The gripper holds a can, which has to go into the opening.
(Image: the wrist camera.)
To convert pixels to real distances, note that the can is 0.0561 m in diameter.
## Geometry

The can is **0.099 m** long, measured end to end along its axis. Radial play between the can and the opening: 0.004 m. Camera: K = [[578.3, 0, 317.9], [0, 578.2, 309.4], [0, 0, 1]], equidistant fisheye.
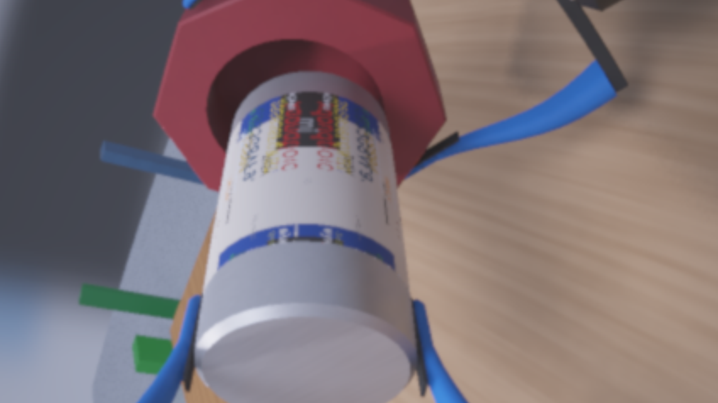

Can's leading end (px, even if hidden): (310, 135)
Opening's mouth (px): (294, 116)
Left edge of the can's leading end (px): (238, 130)
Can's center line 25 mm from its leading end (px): (309, 179)
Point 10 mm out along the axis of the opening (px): (292, 133)
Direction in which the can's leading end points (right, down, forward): [0.00, -0.81, 0.59]
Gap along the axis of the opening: 2.1 mm
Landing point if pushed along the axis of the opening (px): (310, 131)

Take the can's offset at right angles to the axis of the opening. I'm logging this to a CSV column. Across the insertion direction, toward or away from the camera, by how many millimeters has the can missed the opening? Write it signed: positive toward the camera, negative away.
-5.9

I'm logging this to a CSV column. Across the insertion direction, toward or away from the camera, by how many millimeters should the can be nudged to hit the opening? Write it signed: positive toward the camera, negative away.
5.9

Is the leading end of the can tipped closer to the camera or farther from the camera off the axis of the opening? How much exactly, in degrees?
1° farther
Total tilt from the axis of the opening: 2°
